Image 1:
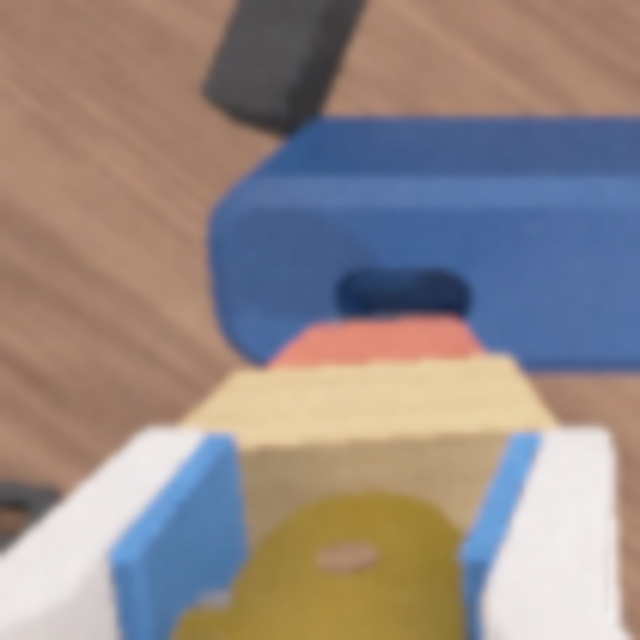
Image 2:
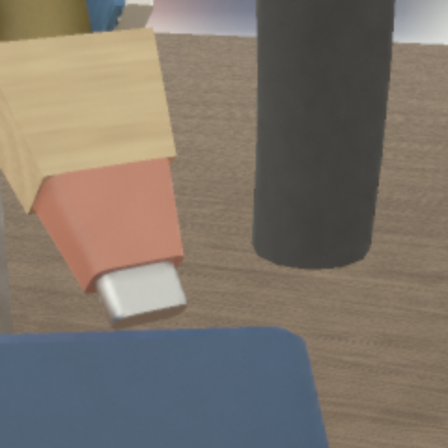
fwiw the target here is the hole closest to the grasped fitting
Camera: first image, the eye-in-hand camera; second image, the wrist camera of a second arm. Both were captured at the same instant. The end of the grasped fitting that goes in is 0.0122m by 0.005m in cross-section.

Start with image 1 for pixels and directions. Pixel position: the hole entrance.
[403, 298]
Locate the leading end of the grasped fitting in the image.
[390, 340]
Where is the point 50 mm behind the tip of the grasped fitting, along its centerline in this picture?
[356, 589]
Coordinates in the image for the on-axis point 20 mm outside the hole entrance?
[349, 376]
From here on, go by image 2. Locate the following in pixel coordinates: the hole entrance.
[162, 355]
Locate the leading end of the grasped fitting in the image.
[149, 316]
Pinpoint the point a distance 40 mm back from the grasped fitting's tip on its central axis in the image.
[59, 70]
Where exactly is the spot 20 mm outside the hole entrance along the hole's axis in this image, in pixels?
[138, 224]
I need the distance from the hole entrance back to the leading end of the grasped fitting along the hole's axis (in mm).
6.5 mm
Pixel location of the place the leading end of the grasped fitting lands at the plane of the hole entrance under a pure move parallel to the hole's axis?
[157, 360]
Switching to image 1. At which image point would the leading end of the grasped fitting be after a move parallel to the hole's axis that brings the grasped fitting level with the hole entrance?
[406, 316]
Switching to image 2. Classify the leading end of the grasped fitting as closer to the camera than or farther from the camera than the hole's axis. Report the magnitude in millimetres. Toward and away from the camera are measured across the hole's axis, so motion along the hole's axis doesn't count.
farther, 1.5 mm
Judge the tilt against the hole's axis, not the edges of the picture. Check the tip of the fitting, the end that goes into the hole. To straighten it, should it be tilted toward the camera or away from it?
Toward the camera
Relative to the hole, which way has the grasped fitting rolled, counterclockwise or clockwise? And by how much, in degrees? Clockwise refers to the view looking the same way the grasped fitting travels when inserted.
0.0 degrees
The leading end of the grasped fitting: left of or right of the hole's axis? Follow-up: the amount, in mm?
left, 0.8 mm
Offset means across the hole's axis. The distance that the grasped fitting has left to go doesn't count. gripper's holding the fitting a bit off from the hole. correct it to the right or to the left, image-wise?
to the right
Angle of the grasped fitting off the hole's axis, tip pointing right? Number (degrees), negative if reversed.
9.4
